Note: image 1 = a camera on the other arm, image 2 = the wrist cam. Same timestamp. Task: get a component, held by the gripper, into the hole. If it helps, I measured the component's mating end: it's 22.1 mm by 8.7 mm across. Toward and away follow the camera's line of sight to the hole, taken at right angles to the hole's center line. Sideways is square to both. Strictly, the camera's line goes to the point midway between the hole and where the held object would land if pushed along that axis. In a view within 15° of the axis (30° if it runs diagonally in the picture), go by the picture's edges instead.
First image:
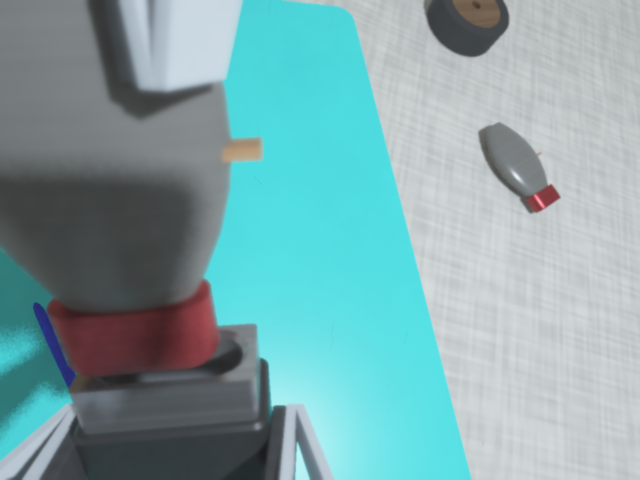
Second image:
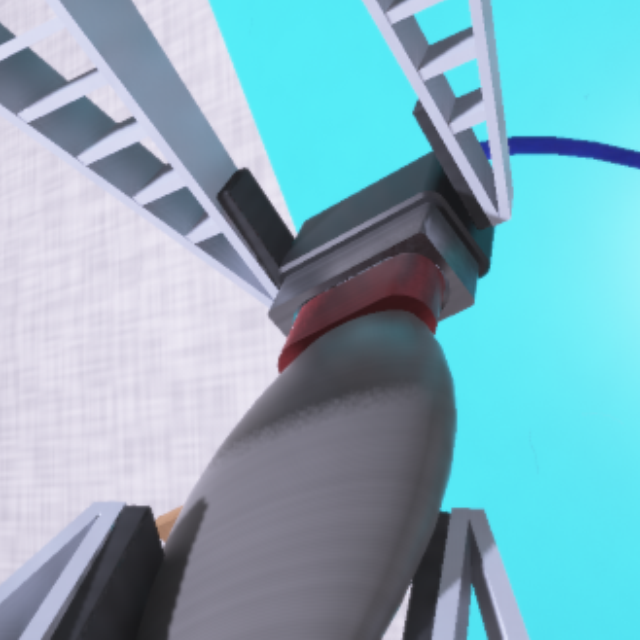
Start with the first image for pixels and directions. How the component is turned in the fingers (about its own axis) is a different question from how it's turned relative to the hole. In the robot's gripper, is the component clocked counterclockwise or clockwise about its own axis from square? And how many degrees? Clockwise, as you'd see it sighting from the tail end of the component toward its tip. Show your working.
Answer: Across its tip, its midline runs from [76, 358] to [216, 346]
Square in the fingers, that would run from [98, 335] to [202, 372]
So it's rolled about 30° counterclockwise
So: counterclockwise, 30°
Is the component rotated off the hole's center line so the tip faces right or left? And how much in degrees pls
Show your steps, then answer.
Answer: Tip at [147, 352]
30 mm back along its center line: [93, 161]
If it were straight, that would be at [102, 159]
The difference has a component of 8.7 px left
At about 9.22 px/mm, that's 8.7 / 9.22 = 0.9 mm
Its tail end leans asin(0.9 / 30) = 2° that way, so its tip points right
So: right, 2°
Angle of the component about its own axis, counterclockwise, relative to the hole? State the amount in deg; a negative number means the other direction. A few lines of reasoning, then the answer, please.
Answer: Across its tip, its midline runs from [76, 358] to [216, 346]
Matched to the hole, that would run from [76, 359] to [216, 346]
So it's rolled about 1° clockwise
So: -1
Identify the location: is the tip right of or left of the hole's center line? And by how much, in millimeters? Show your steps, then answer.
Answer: Tip at [147, 352], hole at [171, 354]
Gap along the axis ≈ 2.9 mm
Pushed straight in, it lands at [150, 367]
Its miss has a component of 23.2 px left
Scale that way ≈ 6.89 px/mm
Offset = 23.2 / 6.89 = 3.4 mm
So: left, 3.4 mm
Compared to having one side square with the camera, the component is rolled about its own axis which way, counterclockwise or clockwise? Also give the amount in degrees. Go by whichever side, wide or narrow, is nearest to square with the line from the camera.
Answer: clockwise, 23°
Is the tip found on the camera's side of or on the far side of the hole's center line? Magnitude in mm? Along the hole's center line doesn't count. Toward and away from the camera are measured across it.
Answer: camera's side, 1.5 mm
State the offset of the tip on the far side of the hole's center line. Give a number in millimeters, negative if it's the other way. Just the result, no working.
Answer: -1.5
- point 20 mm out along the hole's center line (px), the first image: [149, 244]
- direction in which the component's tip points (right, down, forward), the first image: [0.03, 0.88, 0.47]
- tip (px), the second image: [371, 299]
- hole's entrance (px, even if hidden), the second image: [370, 308]
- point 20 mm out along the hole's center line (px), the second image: [337, 407]
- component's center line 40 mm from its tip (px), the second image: [292, 542]
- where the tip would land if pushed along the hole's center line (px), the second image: [375, 287]
